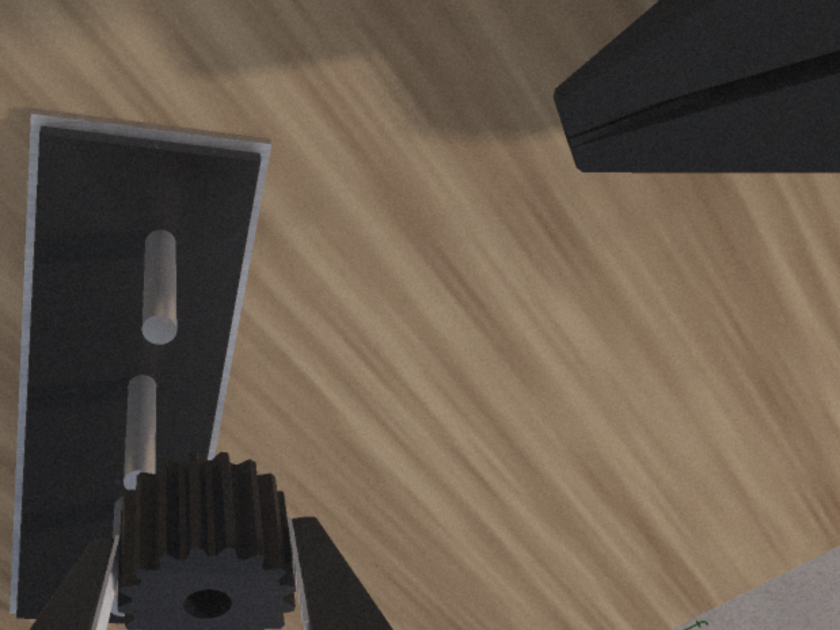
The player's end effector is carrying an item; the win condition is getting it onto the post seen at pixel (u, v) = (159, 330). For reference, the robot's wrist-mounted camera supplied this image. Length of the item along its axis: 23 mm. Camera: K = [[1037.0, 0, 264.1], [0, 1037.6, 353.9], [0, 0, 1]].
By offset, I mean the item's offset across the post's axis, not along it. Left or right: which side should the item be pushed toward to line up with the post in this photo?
left
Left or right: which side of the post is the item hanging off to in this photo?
right
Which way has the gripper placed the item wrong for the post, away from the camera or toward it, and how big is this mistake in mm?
Away from the camera, 16.1 mm.
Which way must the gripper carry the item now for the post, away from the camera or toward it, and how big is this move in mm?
Toward the camera, 16.1 mm.
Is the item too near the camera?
No
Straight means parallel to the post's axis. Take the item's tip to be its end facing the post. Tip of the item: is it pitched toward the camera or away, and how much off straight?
Toward, 5.4°
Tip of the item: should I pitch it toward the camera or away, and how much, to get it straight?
Away, 5.4°
